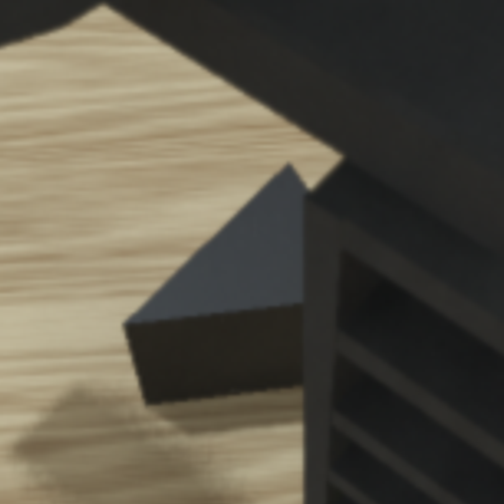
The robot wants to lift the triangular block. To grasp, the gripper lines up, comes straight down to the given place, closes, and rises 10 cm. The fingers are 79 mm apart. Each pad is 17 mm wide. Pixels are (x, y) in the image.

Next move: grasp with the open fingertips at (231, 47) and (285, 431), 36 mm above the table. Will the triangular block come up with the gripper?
No.
